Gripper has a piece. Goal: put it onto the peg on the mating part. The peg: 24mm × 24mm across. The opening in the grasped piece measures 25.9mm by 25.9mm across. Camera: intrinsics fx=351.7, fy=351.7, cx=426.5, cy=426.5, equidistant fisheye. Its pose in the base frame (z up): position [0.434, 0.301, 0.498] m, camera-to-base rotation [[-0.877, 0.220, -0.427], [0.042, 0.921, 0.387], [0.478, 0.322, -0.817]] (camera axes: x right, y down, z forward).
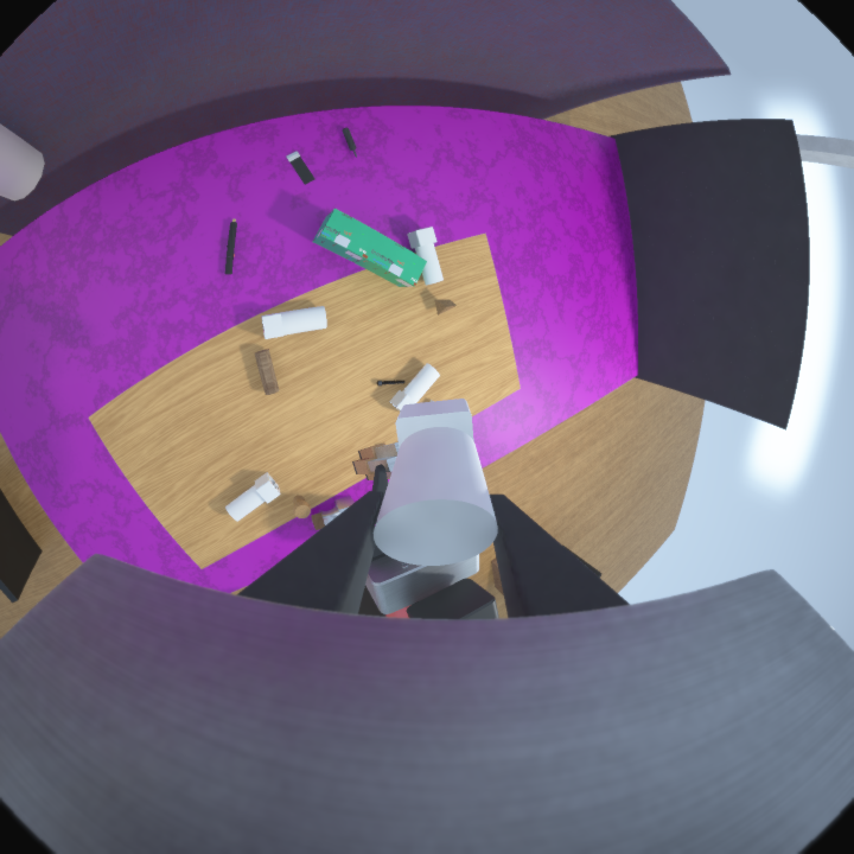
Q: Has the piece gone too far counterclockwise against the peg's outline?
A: No

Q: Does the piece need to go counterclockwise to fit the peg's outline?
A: Yes

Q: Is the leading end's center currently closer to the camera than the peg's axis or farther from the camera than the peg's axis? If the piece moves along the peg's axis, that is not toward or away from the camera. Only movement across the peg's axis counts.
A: closer

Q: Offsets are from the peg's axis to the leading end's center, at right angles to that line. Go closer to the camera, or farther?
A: Farther.

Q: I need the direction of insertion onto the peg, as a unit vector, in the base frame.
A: [-0.04, 0.45, -0.89]

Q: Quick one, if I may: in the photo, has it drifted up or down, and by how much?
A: Up, 11.5 mm

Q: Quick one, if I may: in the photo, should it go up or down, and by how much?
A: Down, 11.5 mm

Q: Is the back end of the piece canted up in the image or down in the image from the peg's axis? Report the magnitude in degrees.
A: down, 19°

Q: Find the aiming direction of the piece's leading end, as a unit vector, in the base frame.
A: [-0.50, 0.11, -0.86]

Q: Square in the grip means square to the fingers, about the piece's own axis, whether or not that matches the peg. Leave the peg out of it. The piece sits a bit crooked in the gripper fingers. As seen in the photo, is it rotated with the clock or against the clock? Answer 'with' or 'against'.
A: against

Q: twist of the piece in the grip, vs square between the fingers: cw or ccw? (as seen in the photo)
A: ccw

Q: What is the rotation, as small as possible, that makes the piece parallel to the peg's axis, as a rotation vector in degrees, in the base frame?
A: [17, -25, -13]

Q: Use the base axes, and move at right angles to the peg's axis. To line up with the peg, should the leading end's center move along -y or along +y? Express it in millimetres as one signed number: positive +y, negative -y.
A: 10.3

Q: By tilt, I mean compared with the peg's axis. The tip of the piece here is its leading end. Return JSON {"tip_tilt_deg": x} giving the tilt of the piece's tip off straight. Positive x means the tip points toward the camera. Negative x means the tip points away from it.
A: {"tip_tilt_deg": -28}

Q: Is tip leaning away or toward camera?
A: away

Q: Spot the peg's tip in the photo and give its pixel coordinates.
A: [405, 459]

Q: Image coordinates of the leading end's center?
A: [437, 432]

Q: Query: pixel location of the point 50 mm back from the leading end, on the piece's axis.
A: [436, 476]

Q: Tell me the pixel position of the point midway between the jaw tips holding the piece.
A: [435, 502]

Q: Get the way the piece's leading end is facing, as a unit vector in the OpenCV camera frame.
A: [0.03, -0.28, 0.96]

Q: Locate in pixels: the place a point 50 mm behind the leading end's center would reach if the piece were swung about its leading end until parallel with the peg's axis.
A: [495, 417]

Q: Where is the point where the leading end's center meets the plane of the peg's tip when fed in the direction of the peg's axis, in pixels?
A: [400, 442]
